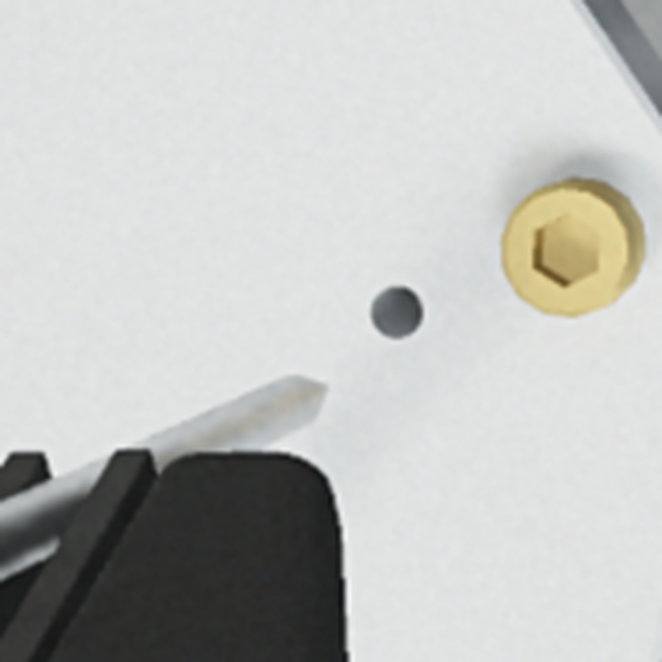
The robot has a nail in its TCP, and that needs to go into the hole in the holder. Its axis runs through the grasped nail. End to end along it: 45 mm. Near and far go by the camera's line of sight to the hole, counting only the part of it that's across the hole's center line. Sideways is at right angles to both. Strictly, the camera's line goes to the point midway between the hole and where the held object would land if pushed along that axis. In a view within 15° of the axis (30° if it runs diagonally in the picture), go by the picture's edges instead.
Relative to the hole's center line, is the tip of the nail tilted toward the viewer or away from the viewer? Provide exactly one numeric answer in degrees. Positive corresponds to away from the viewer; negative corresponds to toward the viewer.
-0.2
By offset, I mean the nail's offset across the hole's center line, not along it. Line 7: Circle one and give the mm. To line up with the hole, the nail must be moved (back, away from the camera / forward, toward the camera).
Back, away from the camera, 4 mm
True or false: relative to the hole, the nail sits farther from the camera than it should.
False
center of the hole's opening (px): (397, 312)
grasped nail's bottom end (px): (325, 387)
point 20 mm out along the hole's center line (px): (229, 385)
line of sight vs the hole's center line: 20.6 degrees
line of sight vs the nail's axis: 22.4 degrees
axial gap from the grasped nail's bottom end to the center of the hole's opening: 21 mm
